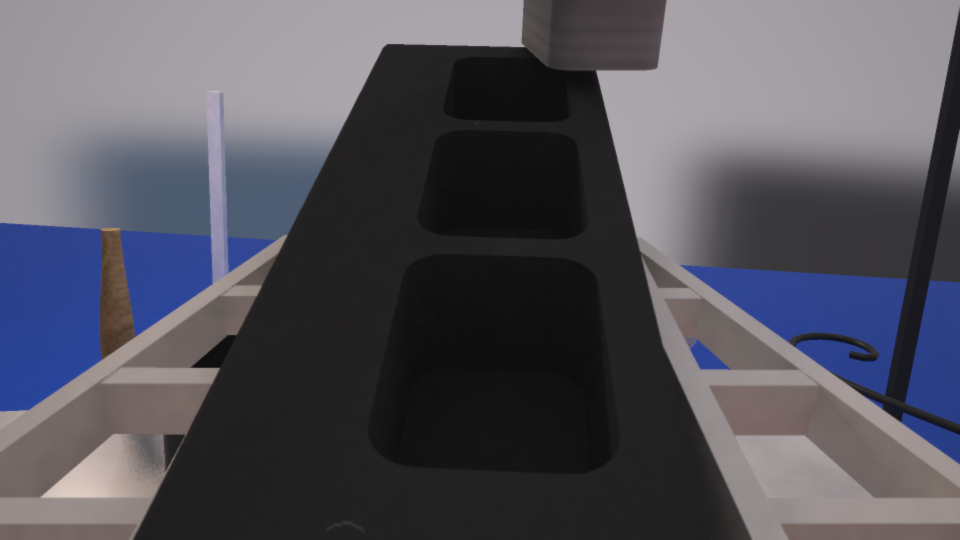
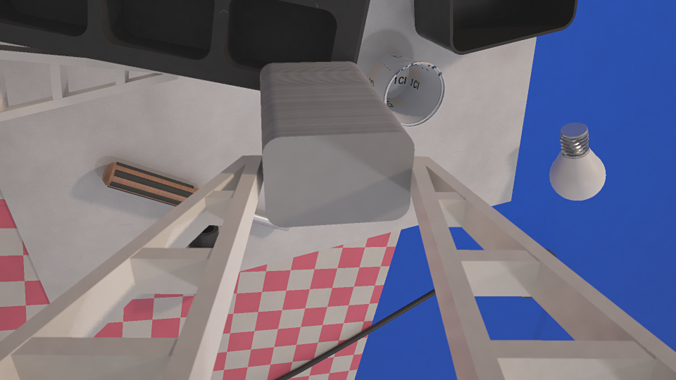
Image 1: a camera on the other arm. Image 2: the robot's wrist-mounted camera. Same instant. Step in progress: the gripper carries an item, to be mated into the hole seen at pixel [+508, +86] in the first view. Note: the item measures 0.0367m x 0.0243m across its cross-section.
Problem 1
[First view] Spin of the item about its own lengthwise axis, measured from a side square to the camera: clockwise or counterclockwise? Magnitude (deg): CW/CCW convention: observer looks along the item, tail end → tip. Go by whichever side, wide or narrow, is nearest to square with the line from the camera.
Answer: 16° counterclockwise
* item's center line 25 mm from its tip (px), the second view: x=318, y=117
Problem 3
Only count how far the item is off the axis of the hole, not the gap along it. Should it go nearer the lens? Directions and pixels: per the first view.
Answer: Yes
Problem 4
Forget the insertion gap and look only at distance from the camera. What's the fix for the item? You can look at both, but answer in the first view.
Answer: Move it toward the camera.
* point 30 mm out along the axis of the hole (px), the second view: x=271, y=54
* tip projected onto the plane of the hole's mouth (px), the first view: x=583, y=66
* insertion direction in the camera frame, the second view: [-0.01, -0.41, 0.91]
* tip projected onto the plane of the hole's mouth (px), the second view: x=311, y=93
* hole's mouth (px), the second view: x=279, y=39
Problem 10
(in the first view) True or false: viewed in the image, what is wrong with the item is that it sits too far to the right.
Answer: True
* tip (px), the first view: x=584, y=53
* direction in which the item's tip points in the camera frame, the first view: [-0.03, 0.90, 0.44]
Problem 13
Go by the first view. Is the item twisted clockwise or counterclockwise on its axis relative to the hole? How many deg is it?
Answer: 11° counterclockwise
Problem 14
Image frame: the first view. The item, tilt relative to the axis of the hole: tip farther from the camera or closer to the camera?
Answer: closer
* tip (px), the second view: x=311, y=95
